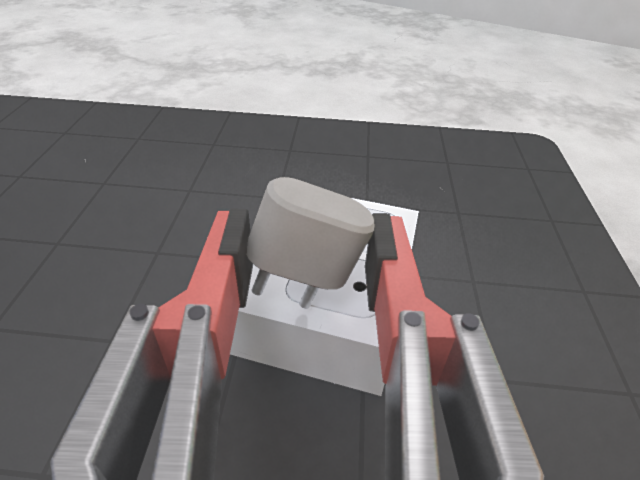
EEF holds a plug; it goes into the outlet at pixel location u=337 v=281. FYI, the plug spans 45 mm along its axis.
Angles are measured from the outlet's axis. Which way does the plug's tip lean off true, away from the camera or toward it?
Toward
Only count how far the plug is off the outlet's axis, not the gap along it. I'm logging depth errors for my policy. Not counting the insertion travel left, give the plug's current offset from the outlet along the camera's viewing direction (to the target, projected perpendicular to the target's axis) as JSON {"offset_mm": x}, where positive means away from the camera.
{"offset_mm": -14.8}
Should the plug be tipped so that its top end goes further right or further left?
left
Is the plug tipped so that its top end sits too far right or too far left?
right
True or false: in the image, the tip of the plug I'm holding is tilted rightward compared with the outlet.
False
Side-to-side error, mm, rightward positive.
-22.4 mm
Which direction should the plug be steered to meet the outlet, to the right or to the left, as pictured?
It should be steered to the right.
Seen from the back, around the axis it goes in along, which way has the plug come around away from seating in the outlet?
Counterclockwise
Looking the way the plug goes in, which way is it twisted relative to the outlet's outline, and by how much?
Counterclockwise, 15°
